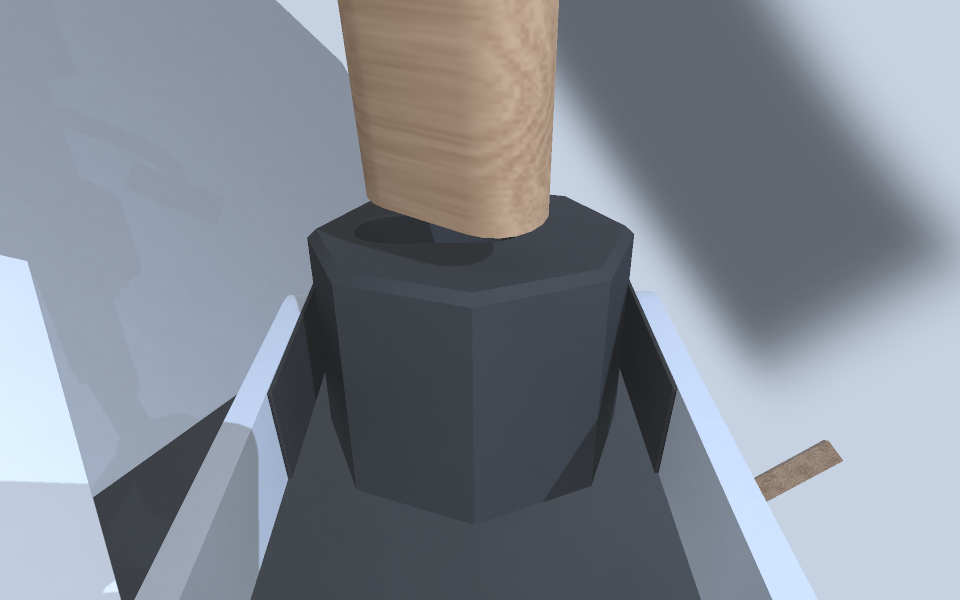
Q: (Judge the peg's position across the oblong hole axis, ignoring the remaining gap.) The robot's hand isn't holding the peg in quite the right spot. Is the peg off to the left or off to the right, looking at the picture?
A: It's off to the right.
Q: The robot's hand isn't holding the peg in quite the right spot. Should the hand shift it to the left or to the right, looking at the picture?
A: It should shift it to the left.
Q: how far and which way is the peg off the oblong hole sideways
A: 2.9 mm right
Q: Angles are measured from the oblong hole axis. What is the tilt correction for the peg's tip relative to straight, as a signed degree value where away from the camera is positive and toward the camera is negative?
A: -11°
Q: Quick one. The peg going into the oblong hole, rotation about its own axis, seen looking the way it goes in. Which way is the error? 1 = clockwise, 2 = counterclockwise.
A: 1
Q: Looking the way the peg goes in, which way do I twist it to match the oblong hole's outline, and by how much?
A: Counterclockwise, 34°
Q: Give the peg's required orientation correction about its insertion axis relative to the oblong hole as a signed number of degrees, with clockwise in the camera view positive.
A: -34°
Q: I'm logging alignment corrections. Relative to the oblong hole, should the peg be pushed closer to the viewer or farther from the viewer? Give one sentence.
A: It should be pushed farther from the viewer.
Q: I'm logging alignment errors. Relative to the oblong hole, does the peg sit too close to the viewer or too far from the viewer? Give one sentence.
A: It sits too close to the viewer.
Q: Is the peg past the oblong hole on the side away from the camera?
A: No
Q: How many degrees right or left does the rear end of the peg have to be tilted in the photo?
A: 2° right.
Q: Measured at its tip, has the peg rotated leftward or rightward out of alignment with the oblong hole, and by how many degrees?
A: Rightward, 2°
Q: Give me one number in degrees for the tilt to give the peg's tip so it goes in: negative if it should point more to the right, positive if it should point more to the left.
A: +2°
